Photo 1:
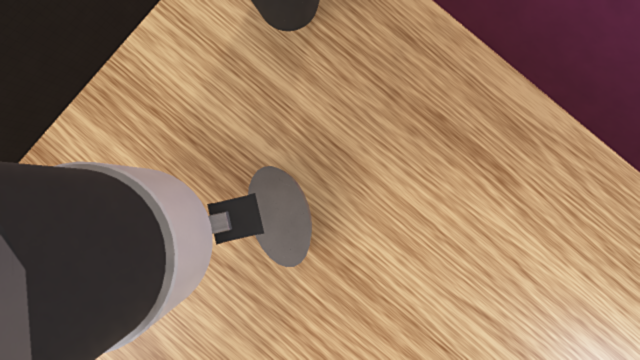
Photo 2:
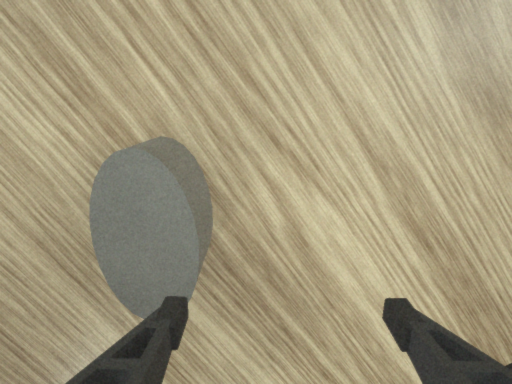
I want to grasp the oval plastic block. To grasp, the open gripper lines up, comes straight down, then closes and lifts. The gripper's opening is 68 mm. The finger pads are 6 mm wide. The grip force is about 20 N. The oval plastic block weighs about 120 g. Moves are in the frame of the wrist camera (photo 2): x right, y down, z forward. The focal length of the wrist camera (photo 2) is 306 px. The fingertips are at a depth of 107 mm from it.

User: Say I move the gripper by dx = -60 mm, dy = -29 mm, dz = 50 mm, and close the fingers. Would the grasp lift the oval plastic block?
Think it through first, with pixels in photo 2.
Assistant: Open fingertips: (92, 214) and (224, 215)
Their height above the table: 20 mm
Way in: clear.
The fingers overlap it by 23 mm from their tips.
Width at the pads: 46 mm
Once gripped, the pads press on it head-on.
Weight: about 120 g
Center of mass: (160, 223), 5 mm horizontally from the middle of where it's gripped
The pads can hold that.
Answer: Yes
